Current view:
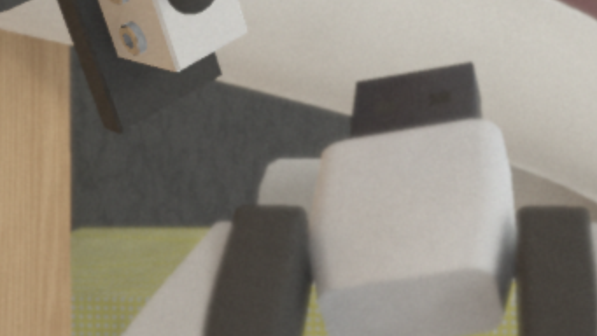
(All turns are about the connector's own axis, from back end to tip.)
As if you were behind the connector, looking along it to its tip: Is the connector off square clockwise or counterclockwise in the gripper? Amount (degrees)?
10.2° counterclockwise
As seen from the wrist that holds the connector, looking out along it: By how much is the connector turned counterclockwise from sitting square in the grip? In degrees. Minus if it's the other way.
10.2
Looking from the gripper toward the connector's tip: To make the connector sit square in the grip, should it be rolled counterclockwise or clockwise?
Clockwise
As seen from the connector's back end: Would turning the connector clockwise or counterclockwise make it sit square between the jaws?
Clockwise
